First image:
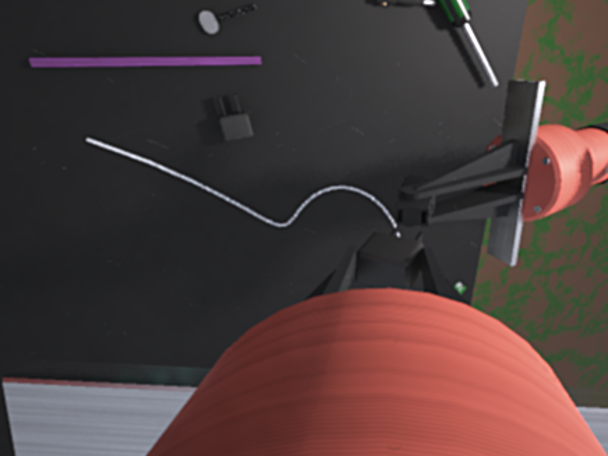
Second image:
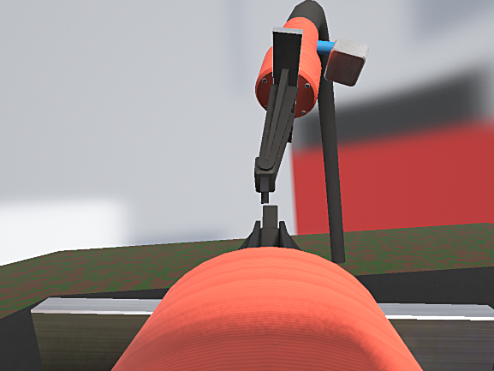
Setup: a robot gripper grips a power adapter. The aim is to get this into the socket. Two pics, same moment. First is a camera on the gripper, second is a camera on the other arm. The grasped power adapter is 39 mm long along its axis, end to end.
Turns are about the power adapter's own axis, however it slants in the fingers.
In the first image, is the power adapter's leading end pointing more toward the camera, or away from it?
away
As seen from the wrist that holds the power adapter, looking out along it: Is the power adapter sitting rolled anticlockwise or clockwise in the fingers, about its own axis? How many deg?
0 degrees
